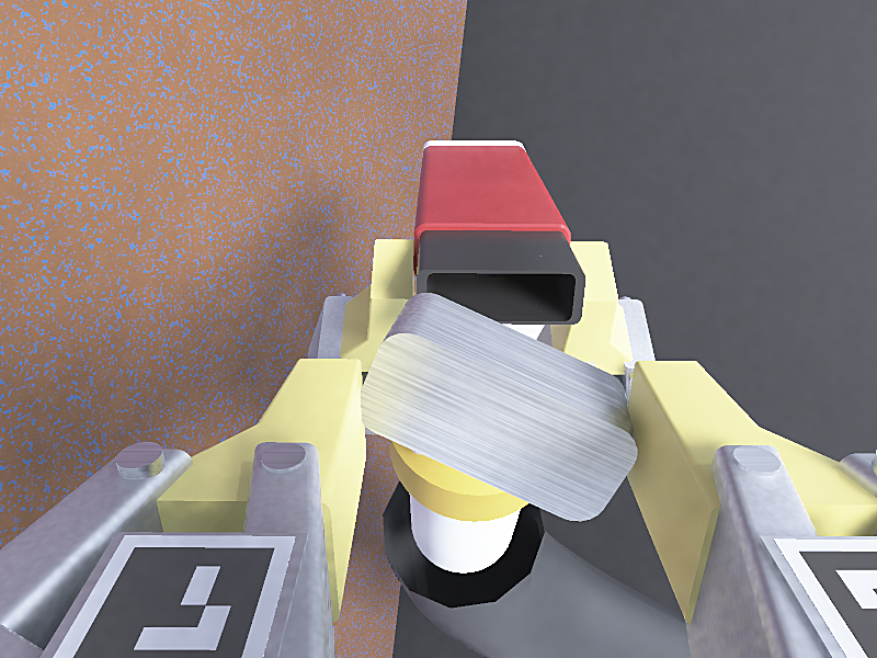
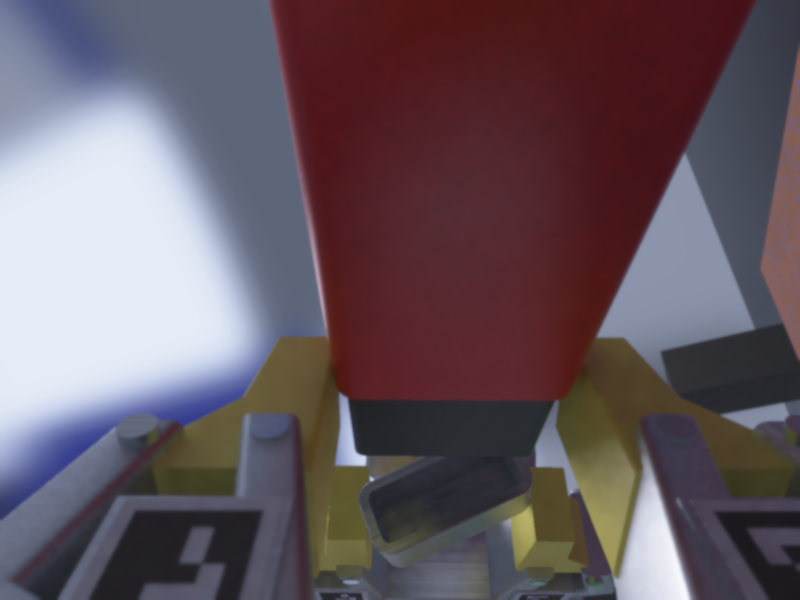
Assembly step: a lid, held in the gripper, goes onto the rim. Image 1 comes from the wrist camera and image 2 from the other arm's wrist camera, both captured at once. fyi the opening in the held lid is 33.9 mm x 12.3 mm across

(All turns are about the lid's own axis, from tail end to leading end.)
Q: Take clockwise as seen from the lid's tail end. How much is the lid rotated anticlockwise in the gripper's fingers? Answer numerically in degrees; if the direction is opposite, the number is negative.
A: -23
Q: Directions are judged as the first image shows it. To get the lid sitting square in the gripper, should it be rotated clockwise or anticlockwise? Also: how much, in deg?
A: 23° anticlockwise
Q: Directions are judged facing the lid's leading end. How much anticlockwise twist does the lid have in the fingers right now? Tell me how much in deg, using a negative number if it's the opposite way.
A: 23
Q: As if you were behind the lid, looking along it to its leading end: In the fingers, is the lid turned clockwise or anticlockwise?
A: clockwise
